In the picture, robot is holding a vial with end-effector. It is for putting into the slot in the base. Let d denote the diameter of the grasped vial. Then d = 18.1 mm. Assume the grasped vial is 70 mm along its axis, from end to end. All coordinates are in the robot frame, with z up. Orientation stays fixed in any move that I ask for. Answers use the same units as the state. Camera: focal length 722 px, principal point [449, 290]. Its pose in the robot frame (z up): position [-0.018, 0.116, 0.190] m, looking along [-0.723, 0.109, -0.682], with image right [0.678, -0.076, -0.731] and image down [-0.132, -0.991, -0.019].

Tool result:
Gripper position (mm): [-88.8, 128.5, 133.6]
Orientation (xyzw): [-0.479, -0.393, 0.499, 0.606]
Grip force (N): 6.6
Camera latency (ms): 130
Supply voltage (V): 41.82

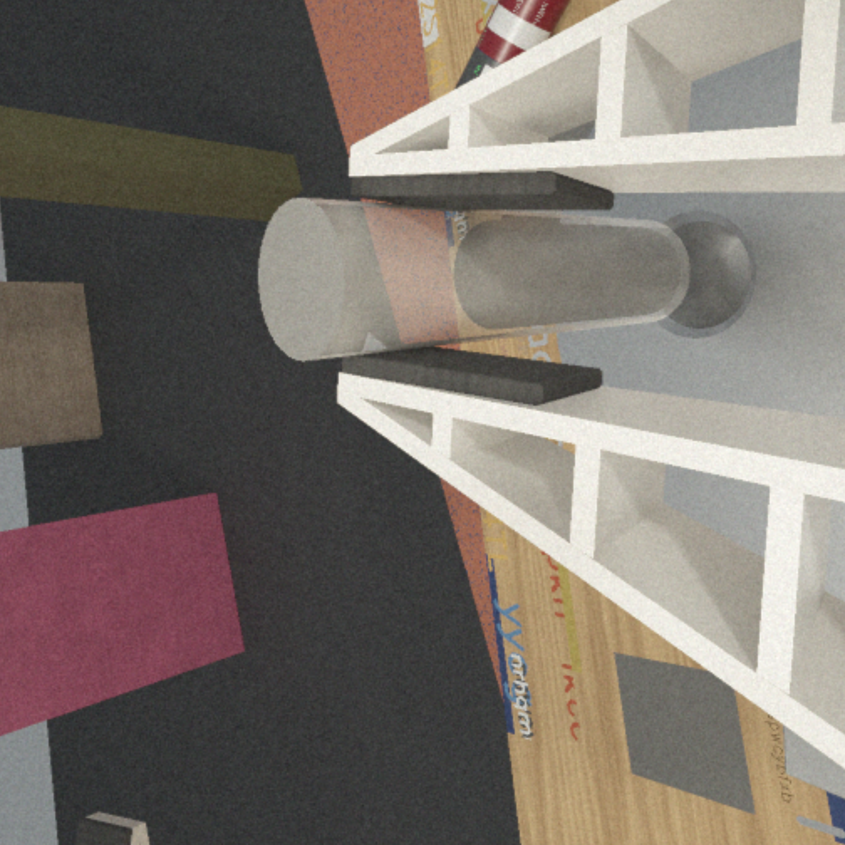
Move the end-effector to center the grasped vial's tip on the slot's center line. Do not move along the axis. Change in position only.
[1.1, -0.2, 0.0]
